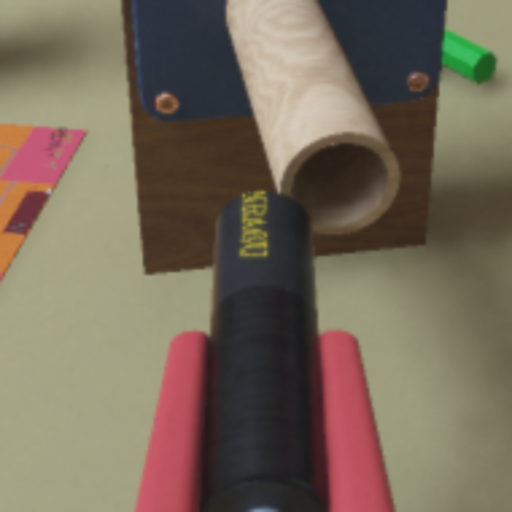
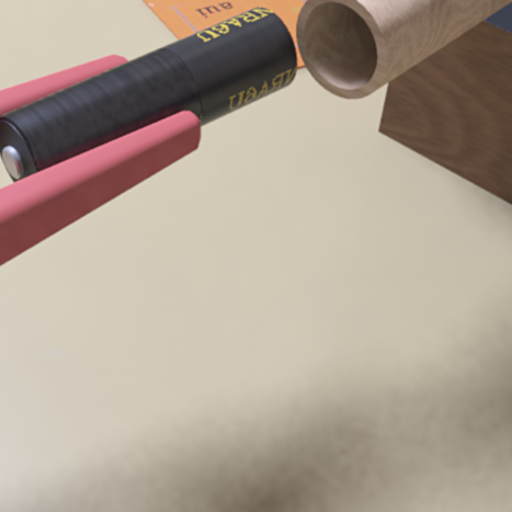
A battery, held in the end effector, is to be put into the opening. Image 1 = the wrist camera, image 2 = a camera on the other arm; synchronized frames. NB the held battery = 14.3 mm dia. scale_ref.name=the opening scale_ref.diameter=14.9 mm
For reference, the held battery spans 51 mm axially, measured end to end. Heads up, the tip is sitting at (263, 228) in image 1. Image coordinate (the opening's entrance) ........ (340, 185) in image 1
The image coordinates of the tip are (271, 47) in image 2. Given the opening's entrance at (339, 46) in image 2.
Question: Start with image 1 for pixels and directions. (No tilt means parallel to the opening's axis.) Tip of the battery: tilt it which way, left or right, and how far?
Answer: 9° to the left
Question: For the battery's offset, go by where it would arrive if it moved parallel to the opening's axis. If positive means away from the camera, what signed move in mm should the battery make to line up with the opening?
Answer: -1.3 mm
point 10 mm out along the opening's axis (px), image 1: (355, 224)
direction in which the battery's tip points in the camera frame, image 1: [-0.01, -0.54, 0.84]
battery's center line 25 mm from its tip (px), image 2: (151, 100)
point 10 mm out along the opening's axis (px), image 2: (300, 70)
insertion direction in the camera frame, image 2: [0.71, -0.50, 0.50]
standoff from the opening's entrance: 2.4 mm
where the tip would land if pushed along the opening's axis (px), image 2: (280, 42)
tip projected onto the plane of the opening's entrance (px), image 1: (261, 218)
